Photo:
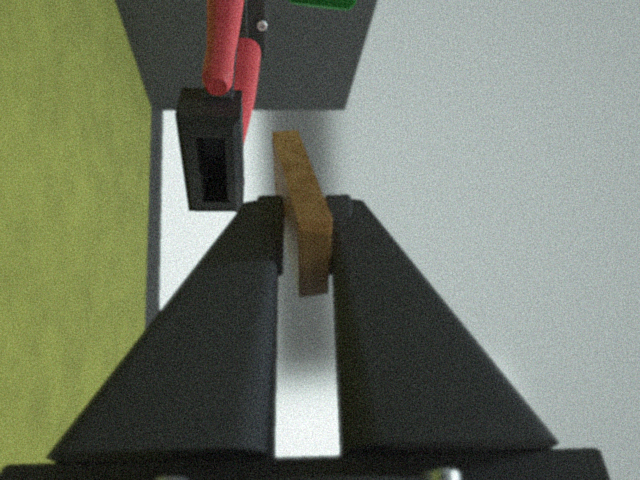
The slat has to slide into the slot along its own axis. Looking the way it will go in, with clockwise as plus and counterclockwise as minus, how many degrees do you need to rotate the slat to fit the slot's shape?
+3°

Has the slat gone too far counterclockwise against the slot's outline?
Yes

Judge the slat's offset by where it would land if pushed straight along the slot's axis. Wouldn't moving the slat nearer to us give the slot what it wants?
No

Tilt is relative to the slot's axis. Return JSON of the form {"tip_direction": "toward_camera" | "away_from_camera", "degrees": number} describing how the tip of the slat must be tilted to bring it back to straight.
{"tip_direction": "toward_camera", "degrees": 6}

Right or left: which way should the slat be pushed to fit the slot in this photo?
It should be pushed to the left.

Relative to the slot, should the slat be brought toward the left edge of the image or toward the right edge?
It should be brought toward the left edge.

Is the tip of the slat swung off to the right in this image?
No.

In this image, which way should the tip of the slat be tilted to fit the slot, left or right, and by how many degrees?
Right, 6 degrees

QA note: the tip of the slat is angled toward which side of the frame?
Left
